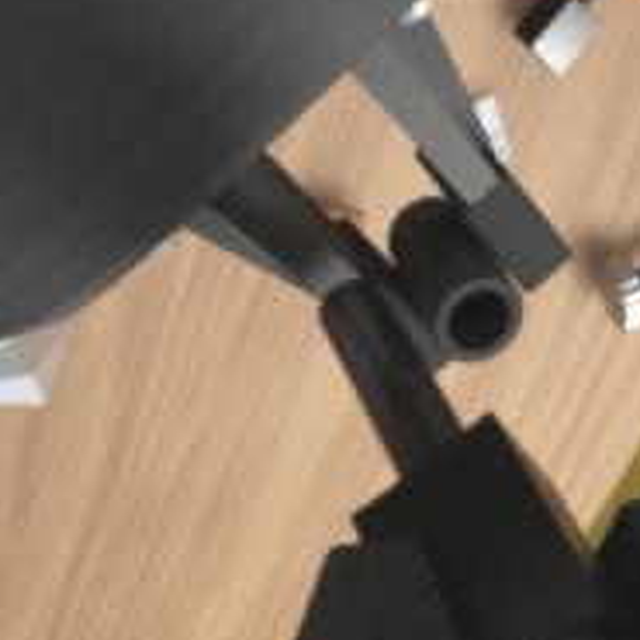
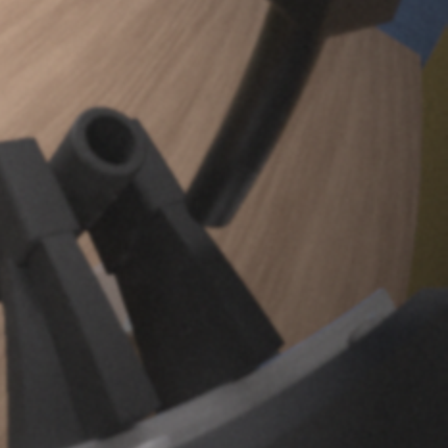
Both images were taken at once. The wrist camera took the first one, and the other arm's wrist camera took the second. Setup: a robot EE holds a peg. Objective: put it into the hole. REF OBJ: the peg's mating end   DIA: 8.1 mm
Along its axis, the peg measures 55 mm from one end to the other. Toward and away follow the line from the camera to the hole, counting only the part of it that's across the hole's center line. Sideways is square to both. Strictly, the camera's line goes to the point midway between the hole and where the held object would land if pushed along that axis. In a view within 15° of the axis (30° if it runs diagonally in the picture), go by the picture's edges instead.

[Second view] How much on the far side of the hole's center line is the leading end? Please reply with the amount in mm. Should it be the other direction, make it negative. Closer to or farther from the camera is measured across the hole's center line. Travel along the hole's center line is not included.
2.4
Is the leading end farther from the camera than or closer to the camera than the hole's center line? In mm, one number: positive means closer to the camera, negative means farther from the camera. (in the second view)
-2.4
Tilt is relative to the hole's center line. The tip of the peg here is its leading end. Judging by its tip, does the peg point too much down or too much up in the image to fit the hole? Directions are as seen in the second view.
down
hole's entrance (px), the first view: [479, 321]
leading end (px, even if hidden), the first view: [348, 304]
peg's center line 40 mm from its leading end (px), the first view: [489, 565]
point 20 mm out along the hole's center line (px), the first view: [532, 414]
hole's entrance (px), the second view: [111, 139]
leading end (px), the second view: [207, 209]
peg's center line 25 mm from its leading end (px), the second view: [288, 46]
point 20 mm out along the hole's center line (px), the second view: [179, 33]
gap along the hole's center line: 0.8 mm
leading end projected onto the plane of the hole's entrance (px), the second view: [203, 212]
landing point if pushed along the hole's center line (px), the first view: [346, 300]
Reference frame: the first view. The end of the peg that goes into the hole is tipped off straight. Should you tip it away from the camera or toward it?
away
